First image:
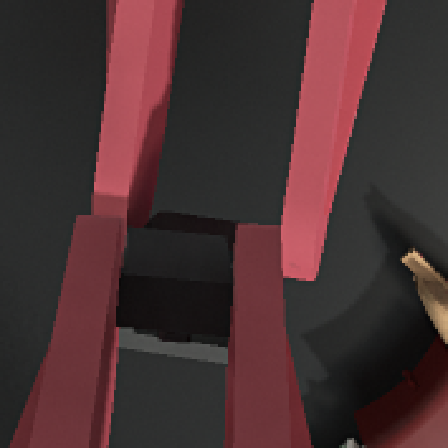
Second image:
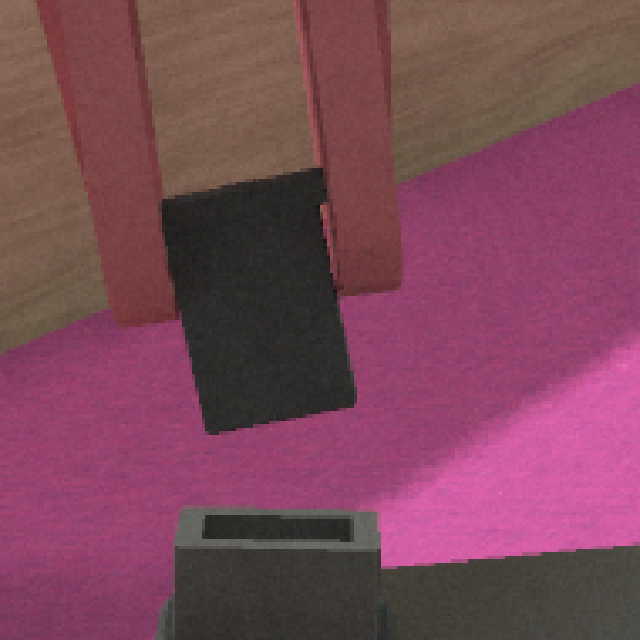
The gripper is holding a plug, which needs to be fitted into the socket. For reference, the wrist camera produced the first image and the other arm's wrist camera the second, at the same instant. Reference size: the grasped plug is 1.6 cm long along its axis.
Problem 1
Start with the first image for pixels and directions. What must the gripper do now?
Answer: Swing the plug's rear end 12° to the left and 6° toward the top of the picture, pivoting on its tip. Move the plug 1.0 mm to the left and 10.2 mm toward the bottom of the picture. Then slide it straight in.
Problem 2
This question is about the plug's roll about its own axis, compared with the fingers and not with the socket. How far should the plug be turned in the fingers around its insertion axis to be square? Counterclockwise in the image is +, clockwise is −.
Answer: 4°
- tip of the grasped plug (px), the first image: [173, 252]
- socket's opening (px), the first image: [184, 316]
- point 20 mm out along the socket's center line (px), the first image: [151, 367]
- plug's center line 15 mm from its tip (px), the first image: [179, 302]
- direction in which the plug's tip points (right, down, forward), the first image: [-0.10, -0.28, 0.95]
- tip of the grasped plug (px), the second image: [283, 414]
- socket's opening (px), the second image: [278, 528]
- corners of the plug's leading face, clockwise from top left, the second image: [211, 422], [357, 393], [357, 407], [206, 436]
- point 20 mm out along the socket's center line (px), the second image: [282, 264]
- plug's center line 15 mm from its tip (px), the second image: [237, 200]
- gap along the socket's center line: 11.6 mm
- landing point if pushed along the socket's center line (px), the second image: [280, 573]
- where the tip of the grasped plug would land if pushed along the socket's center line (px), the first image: [191, 229]
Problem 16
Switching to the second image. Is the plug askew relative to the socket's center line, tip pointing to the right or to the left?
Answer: right
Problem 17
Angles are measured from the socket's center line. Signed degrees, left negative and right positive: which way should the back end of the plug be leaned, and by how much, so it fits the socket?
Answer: +13°
